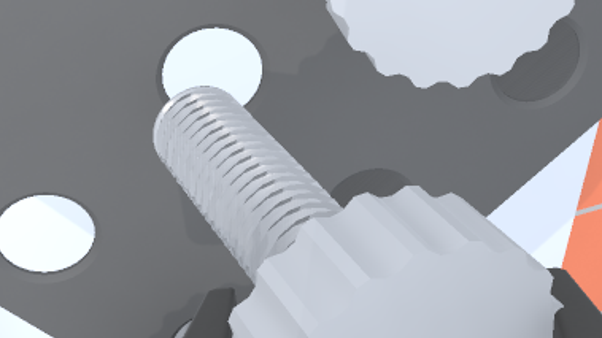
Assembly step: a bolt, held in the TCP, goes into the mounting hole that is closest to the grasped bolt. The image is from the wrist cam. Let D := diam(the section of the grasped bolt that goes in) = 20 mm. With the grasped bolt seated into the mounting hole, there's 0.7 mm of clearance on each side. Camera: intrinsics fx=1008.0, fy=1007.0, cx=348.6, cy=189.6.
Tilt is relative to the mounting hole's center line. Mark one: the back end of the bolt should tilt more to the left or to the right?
left
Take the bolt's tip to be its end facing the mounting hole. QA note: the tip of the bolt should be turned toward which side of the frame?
Right
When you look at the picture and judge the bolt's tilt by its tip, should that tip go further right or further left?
The tip should go further right.
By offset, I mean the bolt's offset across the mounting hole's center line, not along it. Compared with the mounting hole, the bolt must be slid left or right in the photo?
Right
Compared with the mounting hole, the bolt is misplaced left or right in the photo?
Left
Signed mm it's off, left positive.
6 mm
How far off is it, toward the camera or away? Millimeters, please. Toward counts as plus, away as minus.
-4 mm
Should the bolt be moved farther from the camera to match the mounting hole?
No
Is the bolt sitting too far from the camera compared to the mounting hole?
Yes
